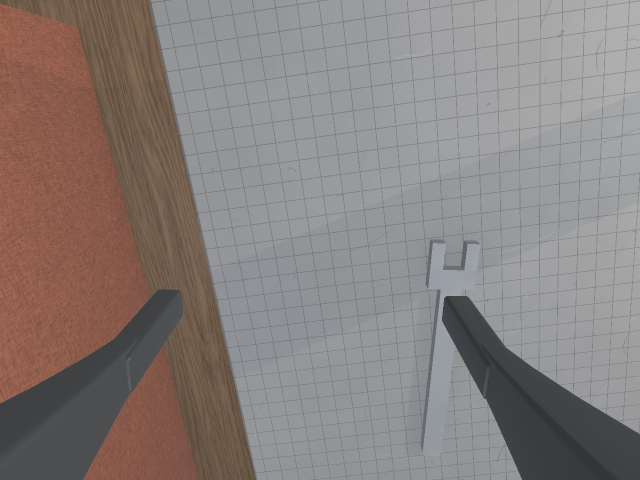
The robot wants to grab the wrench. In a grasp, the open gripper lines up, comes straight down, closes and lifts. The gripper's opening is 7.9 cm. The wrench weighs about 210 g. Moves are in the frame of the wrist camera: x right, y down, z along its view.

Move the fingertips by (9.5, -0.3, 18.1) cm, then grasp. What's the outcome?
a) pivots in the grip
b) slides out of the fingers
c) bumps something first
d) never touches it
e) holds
e
